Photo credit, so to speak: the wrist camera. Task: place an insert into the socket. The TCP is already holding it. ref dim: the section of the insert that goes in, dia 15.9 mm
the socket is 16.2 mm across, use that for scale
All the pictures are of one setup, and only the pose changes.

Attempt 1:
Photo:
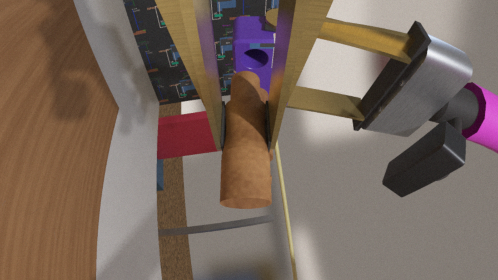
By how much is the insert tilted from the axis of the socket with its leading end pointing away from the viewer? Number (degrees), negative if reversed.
0
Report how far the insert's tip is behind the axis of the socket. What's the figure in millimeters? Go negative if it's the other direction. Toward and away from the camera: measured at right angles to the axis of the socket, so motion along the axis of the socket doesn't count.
0.7
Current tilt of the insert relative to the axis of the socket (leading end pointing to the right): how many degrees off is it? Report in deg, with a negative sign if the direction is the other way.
0
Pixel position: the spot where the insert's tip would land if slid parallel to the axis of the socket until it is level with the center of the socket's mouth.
(245, 60)

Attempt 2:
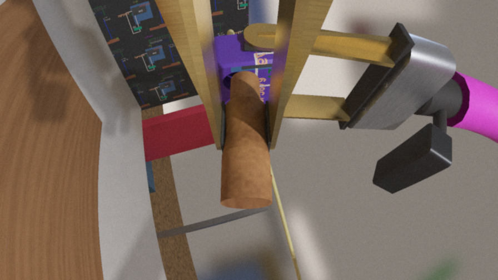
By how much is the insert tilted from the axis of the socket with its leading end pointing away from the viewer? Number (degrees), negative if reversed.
3
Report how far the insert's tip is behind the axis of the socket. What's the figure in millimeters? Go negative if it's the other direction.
-4.8
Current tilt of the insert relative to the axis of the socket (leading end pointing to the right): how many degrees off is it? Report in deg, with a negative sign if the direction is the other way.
7
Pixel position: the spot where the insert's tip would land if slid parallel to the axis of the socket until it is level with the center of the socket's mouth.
(244, 74)

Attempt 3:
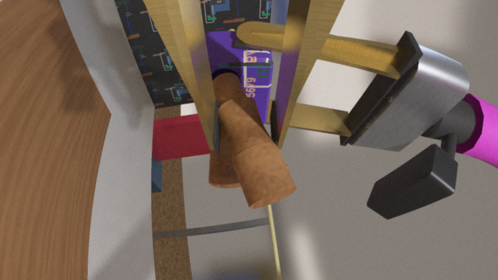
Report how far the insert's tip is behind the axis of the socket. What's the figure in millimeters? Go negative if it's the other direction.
0.0
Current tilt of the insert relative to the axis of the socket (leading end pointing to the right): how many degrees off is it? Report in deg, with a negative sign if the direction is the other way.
-20
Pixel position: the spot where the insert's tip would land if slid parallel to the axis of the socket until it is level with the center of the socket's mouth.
(224, 79)

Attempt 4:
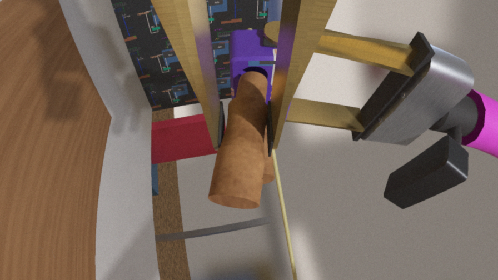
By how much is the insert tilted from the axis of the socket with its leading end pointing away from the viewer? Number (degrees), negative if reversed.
1
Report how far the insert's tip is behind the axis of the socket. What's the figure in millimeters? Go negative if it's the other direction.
-0.1
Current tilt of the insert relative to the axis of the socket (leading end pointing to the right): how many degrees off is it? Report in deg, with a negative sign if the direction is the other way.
11
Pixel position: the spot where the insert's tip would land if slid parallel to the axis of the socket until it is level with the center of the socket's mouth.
(253, 76)

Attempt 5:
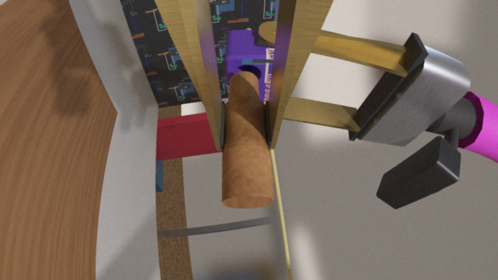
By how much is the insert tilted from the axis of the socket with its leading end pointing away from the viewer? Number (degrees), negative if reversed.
1
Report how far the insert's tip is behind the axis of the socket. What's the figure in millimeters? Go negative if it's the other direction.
-3.7
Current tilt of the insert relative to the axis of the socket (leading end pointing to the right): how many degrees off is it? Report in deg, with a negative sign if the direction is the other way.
-1
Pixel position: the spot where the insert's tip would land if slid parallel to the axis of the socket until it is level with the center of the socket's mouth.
(243, 70)
